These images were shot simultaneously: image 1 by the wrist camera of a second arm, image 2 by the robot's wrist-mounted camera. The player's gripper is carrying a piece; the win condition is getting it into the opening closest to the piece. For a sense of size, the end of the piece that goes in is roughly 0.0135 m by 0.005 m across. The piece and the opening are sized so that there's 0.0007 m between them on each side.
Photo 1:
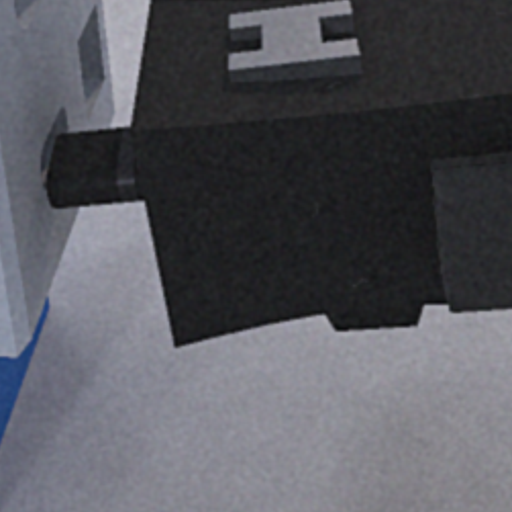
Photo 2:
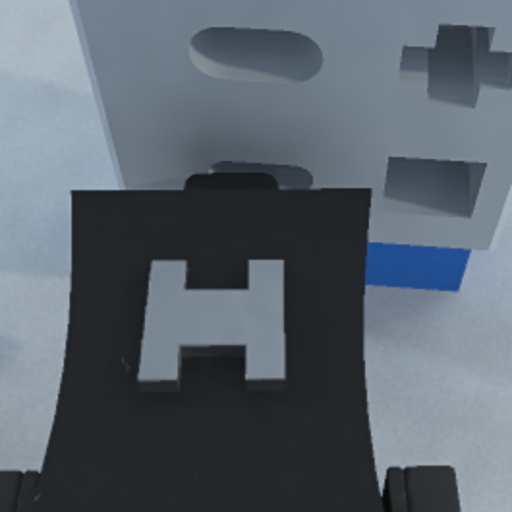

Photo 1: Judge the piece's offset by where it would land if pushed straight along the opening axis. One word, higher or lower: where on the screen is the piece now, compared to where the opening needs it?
lower

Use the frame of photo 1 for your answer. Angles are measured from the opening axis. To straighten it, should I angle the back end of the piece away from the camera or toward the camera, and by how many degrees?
Toward the camera, 2 degrees

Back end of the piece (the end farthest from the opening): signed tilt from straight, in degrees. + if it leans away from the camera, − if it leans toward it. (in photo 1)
2°

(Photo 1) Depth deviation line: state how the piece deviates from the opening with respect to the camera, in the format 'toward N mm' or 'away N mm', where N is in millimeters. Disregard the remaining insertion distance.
toward 3.0 mm

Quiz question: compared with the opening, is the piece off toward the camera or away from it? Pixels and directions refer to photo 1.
Toward it

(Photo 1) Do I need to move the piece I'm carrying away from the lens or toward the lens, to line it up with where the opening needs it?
I need to move it away from the lens.

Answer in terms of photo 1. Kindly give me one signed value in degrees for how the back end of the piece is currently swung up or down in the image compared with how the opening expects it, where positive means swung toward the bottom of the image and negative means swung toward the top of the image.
-7°

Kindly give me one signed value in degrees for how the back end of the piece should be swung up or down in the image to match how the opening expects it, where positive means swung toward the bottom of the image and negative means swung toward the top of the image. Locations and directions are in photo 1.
+7°
